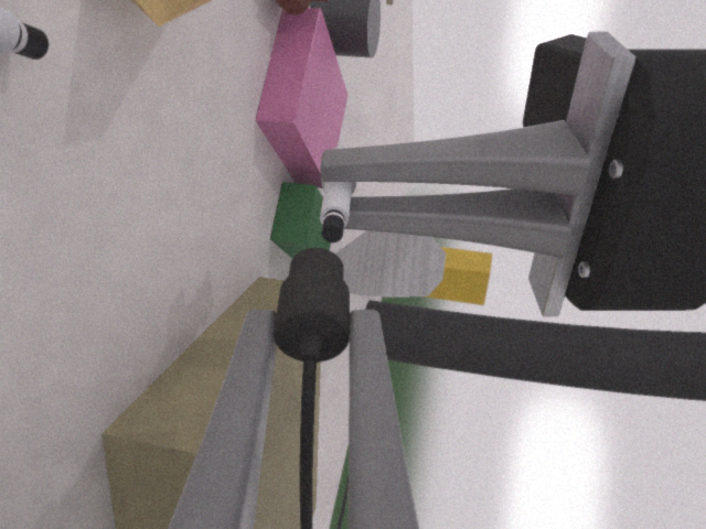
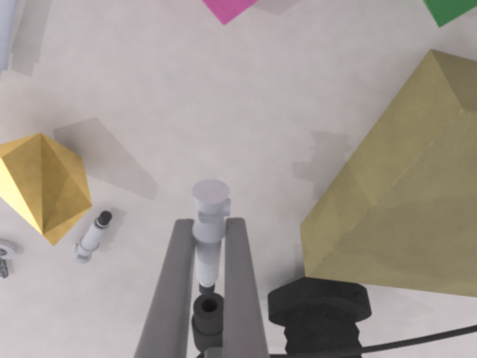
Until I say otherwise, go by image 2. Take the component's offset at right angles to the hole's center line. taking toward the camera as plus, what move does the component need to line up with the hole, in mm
-3.3 mm
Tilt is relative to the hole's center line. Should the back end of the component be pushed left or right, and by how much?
Left, 5°
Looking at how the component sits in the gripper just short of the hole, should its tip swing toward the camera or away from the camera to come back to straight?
Its tip should swing 3° toward the camera.
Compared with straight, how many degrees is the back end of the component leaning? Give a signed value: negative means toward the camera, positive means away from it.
-3°
